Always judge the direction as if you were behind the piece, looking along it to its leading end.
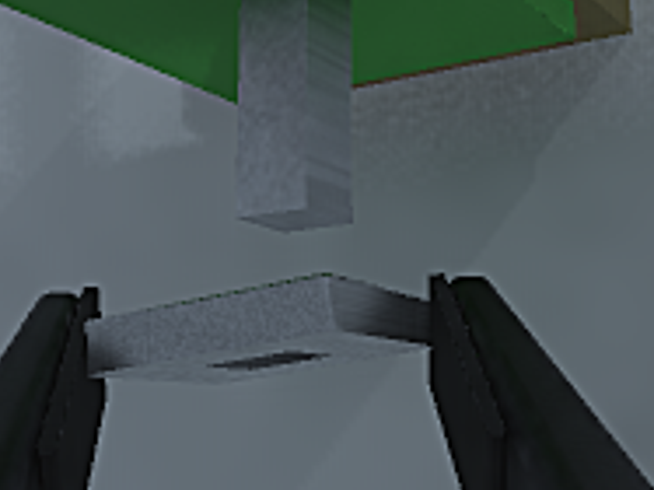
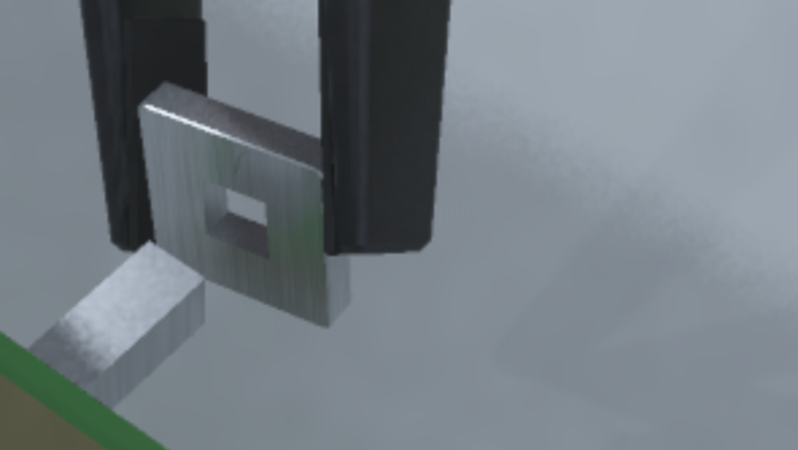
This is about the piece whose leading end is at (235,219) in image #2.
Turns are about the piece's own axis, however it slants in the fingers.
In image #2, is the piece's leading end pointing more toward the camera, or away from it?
toward
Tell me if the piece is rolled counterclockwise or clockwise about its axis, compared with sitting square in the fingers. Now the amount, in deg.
counterclockwise, 27 degrees
